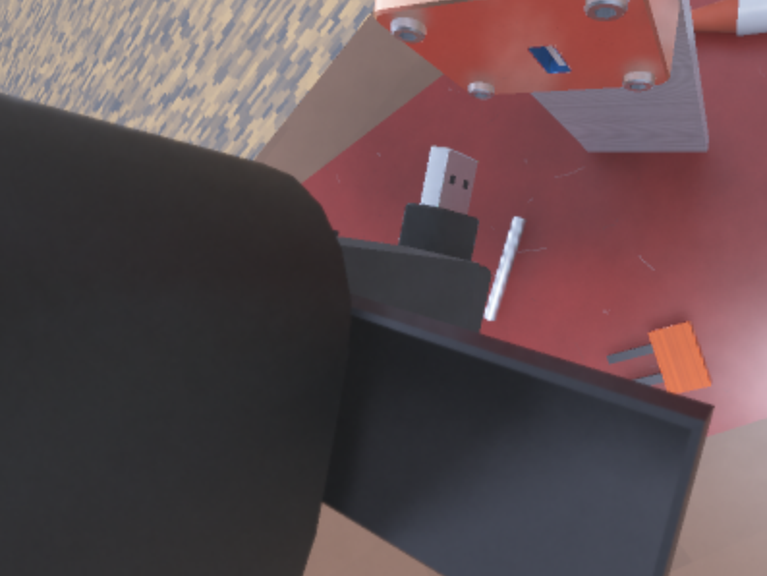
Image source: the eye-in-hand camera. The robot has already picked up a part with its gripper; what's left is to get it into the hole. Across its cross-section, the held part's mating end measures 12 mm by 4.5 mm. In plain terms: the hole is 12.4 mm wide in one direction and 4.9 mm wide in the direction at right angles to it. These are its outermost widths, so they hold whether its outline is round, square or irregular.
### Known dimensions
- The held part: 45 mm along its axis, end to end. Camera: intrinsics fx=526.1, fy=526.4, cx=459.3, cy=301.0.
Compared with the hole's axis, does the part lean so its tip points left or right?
right

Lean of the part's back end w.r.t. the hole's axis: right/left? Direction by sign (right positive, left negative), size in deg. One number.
-5

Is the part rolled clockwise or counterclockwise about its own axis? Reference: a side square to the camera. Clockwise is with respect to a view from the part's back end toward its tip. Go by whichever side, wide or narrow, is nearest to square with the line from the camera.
counterclockwise

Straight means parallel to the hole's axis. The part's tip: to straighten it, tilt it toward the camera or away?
Away, by 3°.

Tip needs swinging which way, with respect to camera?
Away from the camera.

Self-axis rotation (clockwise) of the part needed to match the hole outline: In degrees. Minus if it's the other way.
4

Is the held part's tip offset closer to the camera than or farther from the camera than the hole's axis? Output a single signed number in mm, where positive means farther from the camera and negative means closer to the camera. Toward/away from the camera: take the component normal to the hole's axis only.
6.7

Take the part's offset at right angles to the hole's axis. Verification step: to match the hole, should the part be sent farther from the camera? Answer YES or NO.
NO

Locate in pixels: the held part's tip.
[455, 153]

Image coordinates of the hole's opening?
[550, 60]

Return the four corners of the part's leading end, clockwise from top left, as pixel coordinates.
[430, 145], [449, 147], [478, 161], [461, 159]

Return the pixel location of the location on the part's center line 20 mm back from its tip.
[437, 247]

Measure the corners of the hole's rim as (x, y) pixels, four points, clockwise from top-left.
[527, 47], [553, 45], [571, 71], [548, 73]

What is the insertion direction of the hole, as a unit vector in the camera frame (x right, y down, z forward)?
[0.11, -0.99, -0.06]

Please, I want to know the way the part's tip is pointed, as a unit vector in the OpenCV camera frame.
[0.20, -0.97, -0.12]

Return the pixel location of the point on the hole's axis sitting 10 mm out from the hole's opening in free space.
[544, 112]

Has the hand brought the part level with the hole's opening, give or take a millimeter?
no

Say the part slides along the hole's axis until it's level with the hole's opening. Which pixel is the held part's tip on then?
[465, 65]

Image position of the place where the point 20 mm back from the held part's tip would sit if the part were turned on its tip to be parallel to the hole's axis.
[445, 249]
